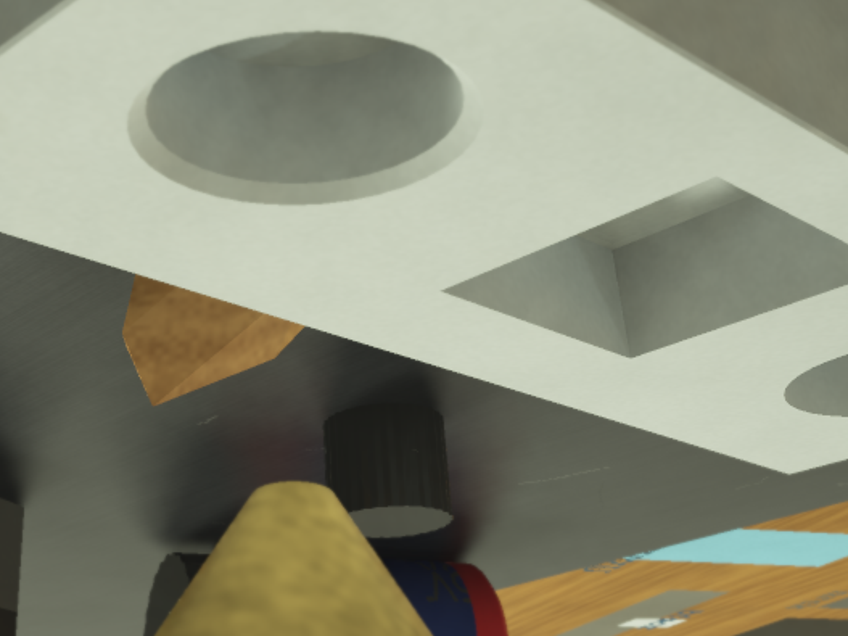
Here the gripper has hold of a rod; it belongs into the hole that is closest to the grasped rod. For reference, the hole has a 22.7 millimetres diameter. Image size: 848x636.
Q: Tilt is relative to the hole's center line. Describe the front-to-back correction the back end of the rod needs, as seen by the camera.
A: Leaning away from the camera
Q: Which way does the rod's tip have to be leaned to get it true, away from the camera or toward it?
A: Toward
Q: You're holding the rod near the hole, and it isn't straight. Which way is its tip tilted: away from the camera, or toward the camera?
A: away
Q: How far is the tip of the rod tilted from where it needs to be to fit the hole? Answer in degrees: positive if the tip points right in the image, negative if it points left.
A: +2°
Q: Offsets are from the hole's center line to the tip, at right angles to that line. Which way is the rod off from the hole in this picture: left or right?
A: left
